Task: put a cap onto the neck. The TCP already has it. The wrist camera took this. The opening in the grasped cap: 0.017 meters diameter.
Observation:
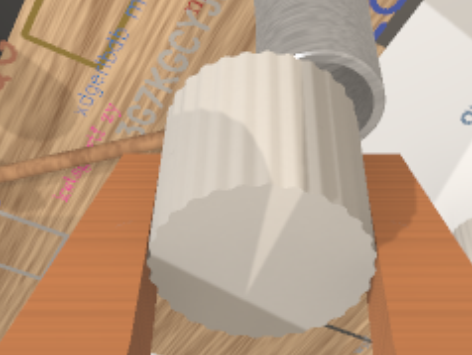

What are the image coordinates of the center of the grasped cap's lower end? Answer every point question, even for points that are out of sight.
(261, 130)
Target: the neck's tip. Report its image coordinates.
(320, 106)
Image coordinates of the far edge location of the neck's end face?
(321, 155)
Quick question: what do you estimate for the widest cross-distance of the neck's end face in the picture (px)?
131 px
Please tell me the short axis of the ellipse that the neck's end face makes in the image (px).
102 px
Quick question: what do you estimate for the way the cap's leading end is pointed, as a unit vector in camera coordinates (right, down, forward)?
[0.00, -0.63, 0.78]
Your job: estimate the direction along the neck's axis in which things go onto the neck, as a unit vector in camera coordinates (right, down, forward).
[0.00, -0.63, 0.78]
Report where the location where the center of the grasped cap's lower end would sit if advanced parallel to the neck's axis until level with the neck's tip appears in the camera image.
(261, 105)
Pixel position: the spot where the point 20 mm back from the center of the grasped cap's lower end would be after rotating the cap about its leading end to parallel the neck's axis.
(261, 256)
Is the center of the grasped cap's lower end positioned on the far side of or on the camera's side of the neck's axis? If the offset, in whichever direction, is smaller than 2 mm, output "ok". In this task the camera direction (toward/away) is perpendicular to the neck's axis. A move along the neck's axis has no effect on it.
ok
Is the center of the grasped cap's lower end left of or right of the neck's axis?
left
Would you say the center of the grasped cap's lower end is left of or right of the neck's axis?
left
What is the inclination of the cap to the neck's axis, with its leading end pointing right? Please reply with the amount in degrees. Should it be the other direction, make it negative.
0
